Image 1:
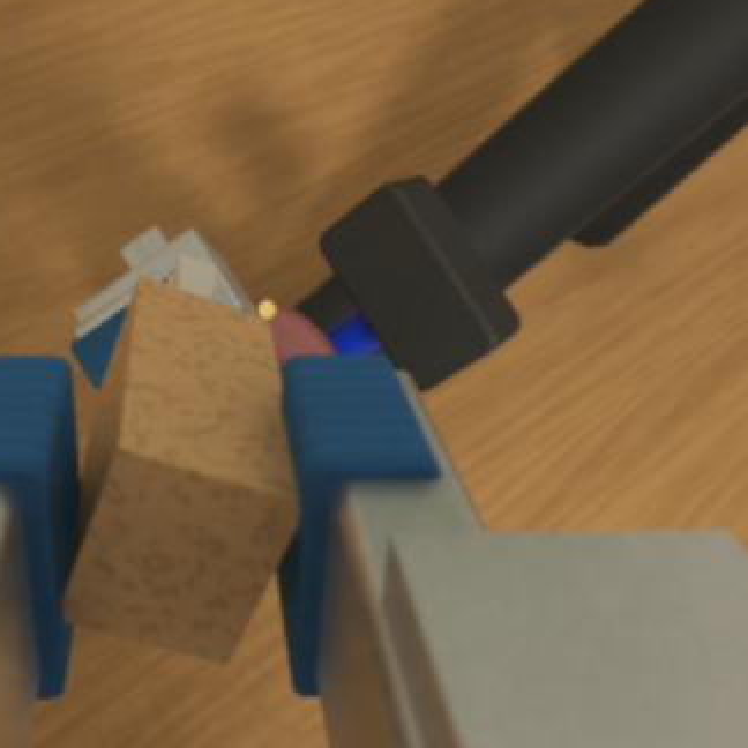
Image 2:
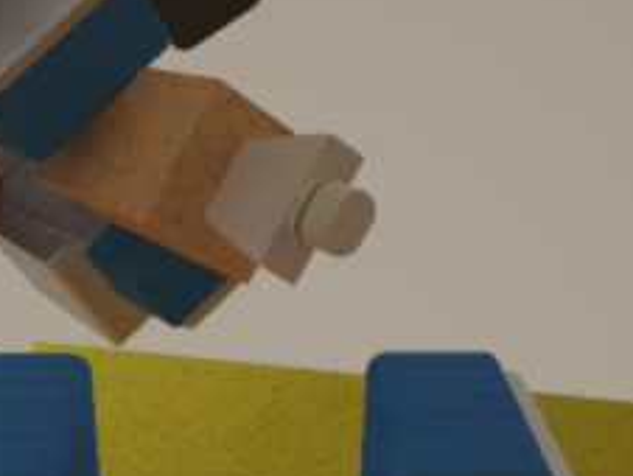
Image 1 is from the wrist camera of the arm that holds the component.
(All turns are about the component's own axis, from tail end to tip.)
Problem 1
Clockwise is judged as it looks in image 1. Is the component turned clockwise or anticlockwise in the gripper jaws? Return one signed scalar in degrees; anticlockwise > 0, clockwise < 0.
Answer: -20

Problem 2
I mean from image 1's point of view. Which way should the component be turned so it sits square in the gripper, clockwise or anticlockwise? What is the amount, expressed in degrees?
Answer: anticlockwise, 20 degrees
